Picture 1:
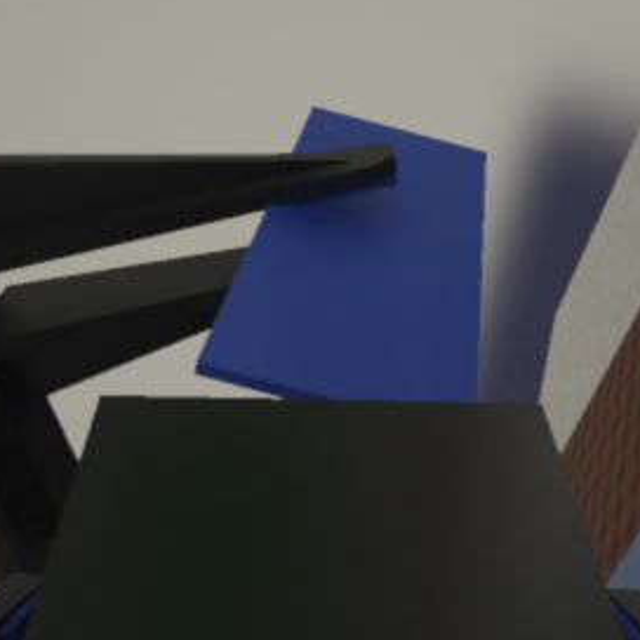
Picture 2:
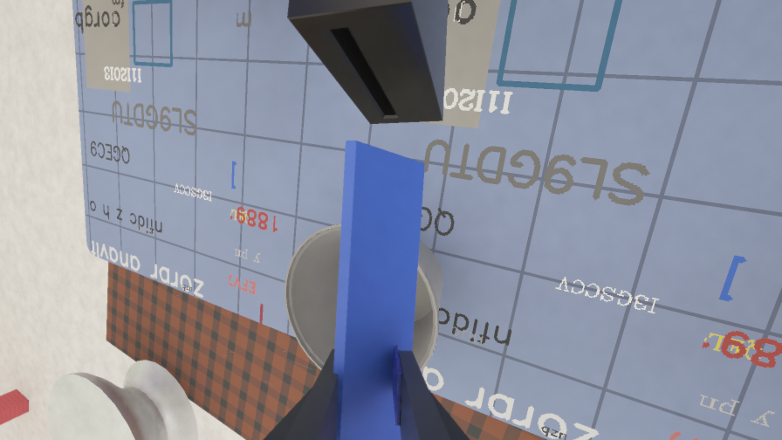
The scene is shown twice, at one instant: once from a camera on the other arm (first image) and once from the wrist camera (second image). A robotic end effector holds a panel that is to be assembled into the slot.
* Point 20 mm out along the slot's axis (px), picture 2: x=364, y=164
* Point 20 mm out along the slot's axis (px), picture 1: x=319, y=353
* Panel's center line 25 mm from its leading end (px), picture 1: x=358, y=302

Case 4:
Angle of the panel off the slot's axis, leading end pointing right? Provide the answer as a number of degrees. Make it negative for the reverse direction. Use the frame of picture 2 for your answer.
0

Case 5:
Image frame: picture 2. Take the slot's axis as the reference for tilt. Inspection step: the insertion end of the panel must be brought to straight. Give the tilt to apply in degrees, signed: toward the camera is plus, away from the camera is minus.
-10°

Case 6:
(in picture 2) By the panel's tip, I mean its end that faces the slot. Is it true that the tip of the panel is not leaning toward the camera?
No
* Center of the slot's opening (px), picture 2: x=370, y=83

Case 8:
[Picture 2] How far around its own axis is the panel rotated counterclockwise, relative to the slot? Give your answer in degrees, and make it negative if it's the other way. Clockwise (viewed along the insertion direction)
10
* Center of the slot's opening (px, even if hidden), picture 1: x=321, y=452
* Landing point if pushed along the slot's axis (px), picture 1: x=337, y=494
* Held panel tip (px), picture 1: x=333, y=406

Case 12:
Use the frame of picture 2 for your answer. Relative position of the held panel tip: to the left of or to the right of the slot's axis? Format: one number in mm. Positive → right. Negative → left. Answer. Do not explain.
6.6

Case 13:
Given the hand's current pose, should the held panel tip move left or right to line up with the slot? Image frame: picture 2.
Left
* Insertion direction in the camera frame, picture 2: [0.06, -0.99, 0.11]
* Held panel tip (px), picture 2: x=393, y=154
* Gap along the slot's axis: 16.9 mm
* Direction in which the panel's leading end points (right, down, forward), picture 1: [-0.14, 0.51, -0.85]
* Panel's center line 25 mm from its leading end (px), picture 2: x=386, y=258
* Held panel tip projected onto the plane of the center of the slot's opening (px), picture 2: x=397, y=86

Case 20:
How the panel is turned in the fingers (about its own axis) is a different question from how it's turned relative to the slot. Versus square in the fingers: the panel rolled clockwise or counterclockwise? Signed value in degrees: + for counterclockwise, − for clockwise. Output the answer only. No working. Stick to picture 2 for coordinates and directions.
27

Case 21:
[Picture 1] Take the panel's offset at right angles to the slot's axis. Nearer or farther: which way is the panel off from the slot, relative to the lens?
Farther

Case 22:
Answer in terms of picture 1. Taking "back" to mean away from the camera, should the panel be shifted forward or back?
forward
